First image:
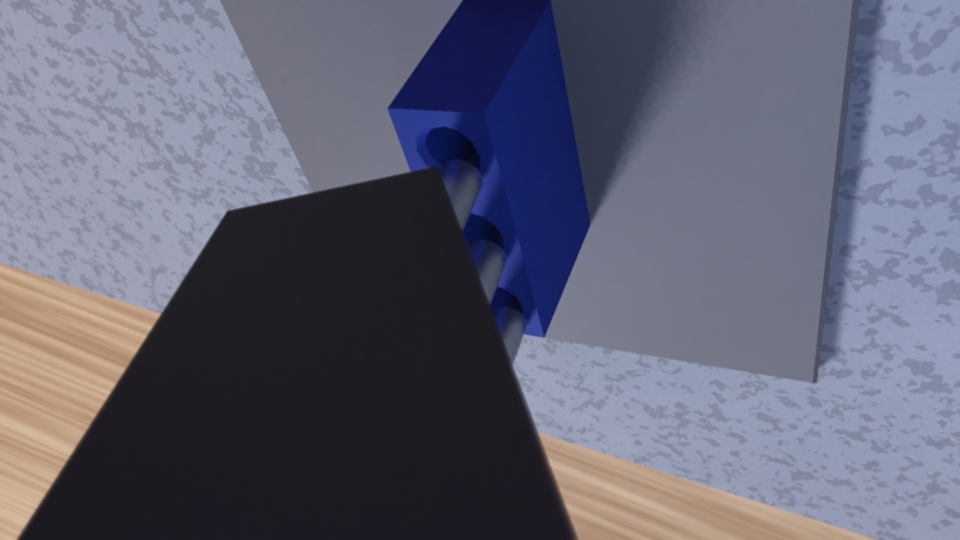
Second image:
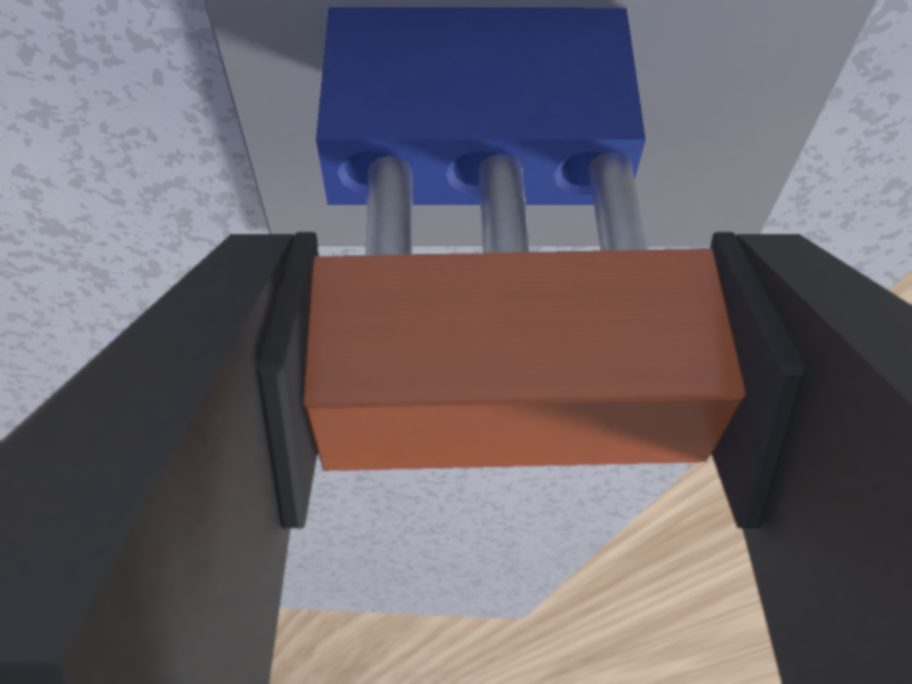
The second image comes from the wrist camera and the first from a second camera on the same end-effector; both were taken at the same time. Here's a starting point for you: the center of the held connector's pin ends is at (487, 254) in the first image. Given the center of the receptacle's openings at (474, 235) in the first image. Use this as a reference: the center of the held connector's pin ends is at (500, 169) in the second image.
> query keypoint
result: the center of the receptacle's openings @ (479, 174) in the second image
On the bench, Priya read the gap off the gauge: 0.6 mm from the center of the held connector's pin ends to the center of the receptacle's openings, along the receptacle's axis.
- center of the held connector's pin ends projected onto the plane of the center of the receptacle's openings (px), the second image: (500, 165)
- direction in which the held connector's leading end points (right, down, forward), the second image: [-0.02, -0.85, 0.53]
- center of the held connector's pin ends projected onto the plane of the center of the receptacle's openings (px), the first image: (489, 250)

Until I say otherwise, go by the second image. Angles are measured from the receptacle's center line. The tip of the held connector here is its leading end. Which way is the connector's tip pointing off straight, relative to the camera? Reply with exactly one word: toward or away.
away

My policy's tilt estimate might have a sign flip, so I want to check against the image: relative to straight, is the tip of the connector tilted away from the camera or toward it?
The tip is tilted away from the camera.
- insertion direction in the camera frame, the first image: [0.36, -0.73, 0.59]

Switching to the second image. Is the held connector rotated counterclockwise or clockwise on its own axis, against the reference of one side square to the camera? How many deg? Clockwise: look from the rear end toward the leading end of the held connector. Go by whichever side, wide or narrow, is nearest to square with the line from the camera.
clockwise, 5.8°
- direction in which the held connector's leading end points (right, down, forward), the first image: [0.31, -0.75, 0.59]

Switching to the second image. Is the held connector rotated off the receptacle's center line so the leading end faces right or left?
left

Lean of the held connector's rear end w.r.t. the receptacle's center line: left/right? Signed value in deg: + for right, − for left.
1.6
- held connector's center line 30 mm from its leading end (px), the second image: (518, 411)

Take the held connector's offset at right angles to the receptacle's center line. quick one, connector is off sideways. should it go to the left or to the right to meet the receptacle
to the left
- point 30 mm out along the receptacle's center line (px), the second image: (484, 419)

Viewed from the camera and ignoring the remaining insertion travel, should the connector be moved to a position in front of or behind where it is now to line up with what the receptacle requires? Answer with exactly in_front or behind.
behind
